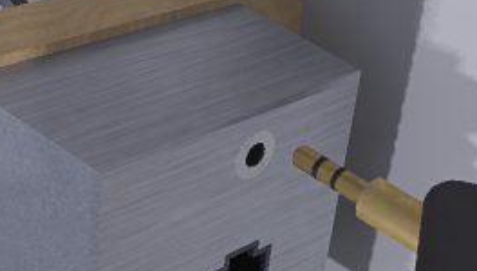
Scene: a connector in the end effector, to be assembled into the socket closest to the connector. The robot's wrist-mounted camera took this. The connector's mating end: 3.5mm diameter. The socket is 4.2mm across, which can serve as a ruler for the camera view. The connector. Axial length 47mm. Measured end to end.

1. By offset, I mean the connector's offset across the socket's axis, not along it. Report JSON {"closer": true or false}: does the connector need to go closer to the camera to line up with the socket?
{"closer": false}
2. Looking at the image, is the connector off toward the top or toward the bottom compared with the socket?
It's off toward the top of the image.
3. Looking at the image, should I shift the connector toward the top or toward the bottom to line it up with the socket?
Shift it toward the bottom of the image.
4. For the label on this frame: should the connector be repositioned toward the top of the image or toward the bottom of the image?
Bottom
